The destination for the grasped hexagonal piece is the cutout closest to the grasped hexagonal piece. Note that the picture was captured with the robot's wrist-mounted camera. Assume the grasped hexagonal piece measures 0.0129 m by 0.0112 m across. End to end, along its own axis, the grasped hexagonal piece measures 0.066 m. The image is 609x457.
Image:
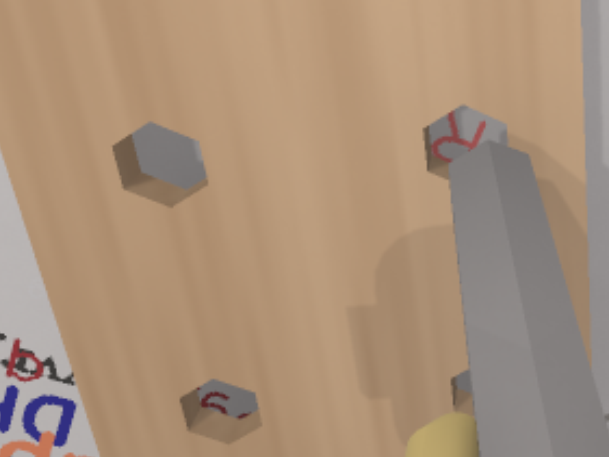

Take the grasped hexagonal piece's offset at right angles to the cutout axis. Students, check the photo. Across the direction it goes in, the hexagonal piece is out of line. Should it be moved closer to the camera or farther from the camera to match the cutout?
Closer

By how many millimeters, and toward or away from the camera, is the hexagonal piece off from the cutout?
1.1 mm away from the camera.

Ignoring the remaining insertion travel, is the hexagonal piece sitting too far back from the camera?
Yes.

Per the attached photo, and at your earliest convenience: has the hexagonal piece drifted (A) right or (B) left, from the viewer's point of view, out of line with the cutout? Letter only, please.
A

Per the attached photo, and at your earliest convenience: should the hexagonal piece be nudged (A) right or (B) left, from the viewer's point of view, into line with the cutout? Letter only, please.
B

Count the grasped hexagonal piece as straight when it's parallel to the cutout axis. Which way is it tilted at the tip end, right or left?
left

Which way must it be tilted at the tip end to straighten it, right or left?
right

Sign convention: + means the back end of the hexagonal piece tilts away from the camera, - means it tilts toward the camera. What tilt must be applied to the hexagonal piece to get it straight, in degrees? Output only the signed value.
-5

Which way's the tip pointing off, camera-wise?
Toward the camera.

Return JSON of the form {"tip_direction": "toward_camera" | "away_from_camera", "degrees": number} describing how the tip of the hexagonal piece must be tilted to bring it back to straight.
{"tip_direction": "away_from_camera", "degrees": 5}
